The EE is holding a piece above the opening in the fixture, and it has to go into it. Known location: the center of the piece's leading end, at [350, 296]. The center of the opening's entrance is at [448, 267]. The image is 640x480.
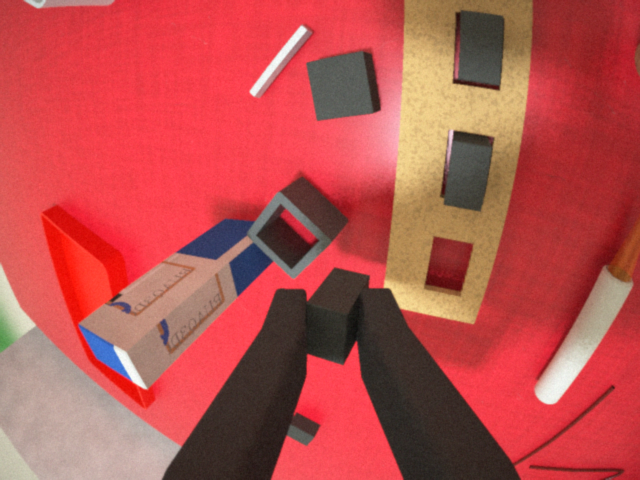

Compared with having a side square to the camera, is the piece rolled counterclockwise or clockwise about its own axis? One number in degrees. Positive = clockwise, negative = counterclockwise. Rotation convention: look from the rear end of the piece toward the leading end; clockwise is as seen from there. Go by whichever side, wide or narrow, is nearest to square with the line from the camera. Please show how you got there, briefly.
Across its leading end, its midline runs from [333, 292] to [367, 300]
Square to the camera, that would run from [334, 287] to [365, 305]
So it's rolled about 22° counterclockwise
Answer: -22

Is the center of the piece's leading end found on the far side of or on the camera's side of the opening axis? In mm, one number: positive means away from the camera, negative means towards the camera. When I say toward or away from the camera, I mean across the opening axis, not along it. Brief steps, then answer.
Leading end at [350, 296], opening at [448, 267]
Gap along the axis ≈ 25.0 mm
Pushed straight in, it lands at [370, 260]
Its miss has a component of 17.2 px away from the camera
Scale that way ≈ 2.25 px/mm
Offset = 17.2 / 2.25 = 7.6 mm
Answer: 7.6
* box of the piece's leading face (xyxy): [332, 266, 370, 324]
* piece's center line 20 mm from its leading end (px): [327, 333]
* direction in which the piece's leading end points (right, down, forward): [0.40, -0.40, 0.82]
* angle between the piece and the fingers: 24°
